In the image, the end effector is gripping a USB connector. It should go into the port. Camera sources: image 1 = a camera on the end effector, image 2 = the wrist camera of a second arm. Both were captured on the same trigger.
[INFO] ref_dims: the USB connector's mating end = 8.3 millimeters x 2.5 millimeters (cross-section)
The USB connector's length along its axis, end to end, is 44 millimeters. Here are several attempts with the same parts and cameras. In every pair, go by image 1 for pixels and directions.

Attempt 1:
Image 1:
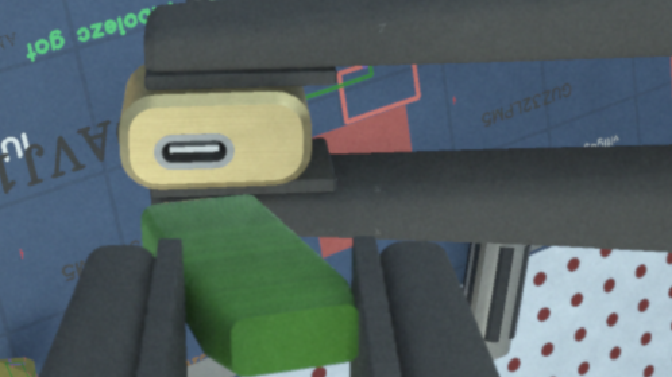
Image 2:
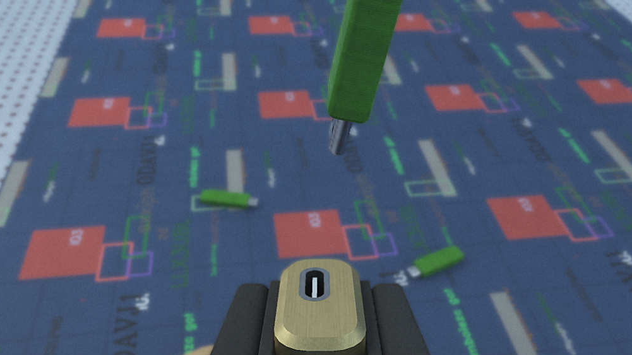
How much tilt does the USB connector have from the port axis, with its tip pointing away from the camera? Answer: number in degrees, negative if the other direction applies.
13
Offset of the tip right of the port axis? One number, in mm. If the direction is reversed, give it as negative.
-1
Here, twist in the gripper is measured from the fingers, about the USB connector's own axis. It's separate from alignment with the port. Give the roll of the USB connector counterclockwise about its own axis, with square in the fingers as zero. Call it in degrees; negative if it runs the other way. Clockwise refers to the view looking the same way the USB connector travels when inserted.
2
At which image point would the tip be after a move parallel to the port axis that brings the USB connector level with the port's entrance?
(189, 128)
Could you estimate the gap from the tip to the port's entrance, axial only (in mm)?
25 mm

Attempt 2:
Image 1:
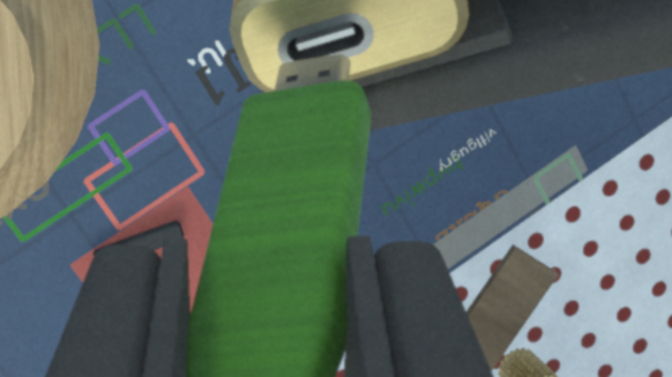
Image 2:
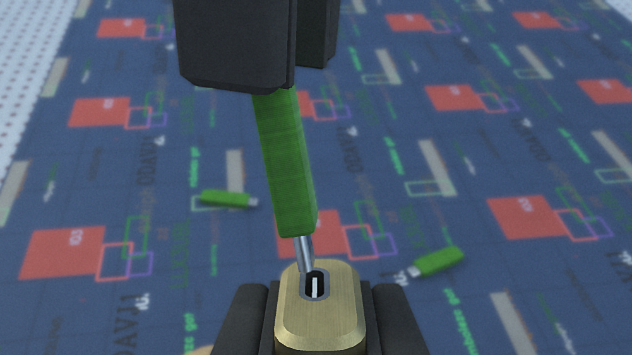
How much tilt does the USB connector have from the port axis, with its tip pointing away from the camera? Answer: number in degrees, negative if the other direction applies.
-13
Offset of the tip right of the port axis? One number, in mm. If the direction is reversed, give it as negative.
-1
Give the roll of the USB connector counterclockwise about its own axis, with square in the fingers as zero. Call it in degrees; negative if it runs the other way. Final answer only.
18
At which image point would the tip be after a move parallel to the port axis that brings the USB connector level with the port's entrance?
(314, 55)
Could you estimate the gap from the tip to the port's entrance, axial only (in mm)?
3 mm
